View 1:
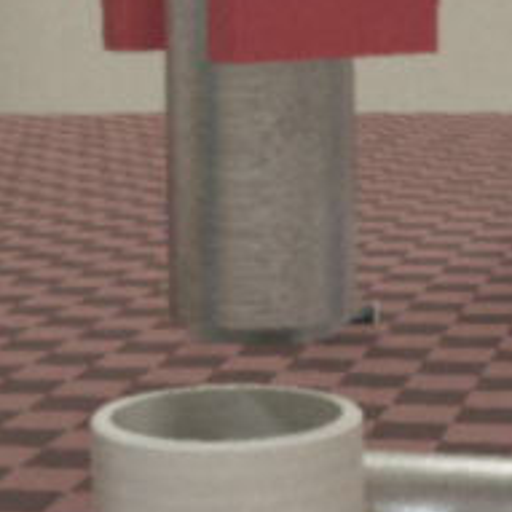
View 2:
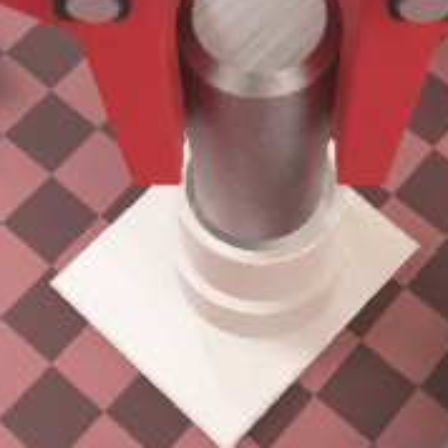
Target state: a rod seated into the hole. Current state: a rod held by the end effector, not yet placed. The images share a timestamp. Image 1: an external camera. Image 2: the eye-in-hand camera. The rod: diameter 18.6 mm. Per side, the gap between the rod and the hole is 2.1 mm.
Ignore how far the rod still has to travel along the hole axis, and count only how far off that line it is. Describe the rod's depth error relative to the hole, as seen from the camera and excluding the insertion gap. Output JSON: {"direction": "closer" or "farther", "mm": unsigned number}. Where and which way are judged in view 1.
{"direction": "farther", "mm": 1.7}

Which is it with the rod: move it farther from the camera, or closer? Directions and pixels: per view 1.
Move it closer to the camera, 1.7 mm.
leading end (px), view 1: [263, 331]
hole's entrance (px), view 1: [226, 413]
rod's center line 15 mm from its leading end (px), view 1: [261, 179]
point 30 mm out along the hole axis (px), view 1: [219, 107]
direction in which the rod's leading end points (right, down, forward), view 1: [0.01, 1.00, 0.02]
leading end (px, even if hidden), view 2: [258, 185]
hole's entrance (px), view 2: [260, 180]
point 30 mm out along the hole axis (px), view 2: [260, 89]
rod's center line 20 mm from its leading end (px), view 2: [259, 127]
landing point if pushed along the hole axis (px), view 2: [258, 205]
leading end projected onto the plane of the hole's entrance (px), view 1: [264, 408]
